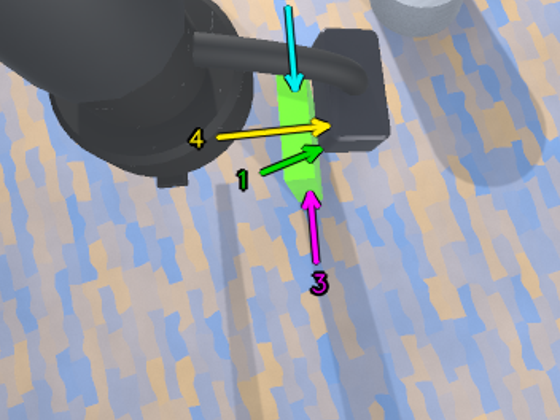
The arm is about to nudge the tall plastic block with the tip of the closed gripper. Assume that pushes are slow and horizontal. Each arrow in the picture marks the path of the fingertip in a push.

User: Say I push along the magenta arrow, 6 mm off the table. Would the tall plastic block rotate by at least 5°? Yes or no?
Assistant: No
